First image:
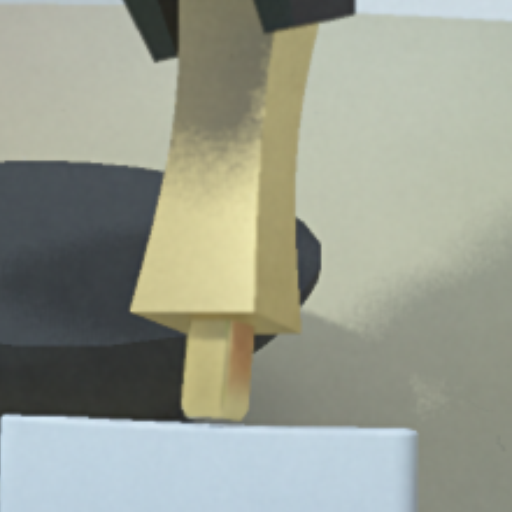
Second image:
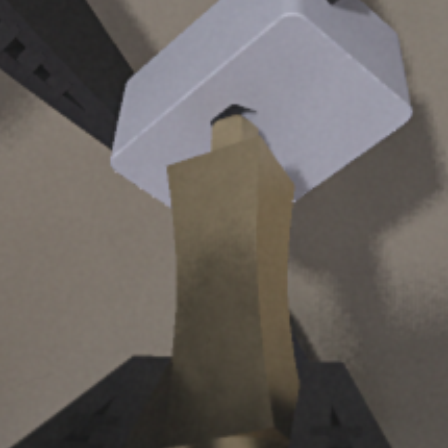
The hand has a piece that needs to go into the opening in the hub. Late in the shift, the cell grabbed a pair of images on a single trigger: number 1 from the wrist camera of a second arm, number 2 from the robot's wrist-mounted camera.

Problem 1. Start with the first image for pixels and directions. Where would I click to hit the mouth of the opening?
(208, 426)
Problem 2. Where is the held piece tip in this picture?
(209, 418)
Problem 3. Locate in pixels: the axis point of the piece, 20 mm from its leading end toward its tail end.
(229, 195)
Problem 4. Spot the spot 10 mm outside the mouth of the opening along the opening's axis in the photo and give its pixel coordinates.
(211, 310)
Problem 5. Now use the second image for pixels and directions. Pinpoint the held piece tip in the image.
(231, 124)
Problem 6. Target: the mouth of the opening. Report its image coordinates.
(231, 120)
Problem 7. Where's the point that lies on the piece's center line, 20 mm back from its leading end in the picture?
(232, 258)
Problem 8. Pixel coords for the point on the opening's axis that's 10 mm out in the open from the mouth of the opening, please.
(227, 177)
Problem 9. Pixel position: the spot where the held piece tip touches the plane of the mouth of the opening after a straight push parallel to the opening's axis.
(231, 120)
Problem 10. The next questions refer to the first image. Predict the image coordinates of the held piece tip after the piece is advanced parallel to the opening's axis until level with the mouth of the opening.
(208, 426)
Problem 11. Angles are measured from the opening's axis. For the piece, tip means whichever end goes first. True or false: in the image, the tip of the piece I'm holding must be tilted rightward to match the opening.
True
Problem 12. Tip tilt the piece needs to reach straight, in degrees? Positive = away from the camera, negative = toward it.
+5°
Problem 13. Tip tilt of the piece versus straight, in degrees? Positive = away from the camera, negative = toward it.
-5°
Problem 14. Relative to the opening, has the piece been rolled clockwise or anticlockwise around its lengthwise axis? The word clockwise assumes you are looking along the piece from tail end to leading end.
Clockwise
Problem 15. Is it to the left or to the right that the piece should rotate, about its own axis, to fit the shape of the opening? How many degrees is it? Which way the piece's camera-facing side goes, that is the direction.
21 degrees right
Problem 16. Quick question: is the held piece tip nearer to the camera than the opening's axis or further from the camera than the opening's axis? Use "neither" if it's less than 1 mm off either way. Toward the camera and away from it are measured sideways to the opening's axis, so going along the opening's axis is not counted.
neither
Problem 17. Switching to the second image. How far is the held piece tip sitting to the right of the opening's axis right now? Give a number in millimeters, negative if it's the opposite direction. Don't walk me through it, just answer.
0.1
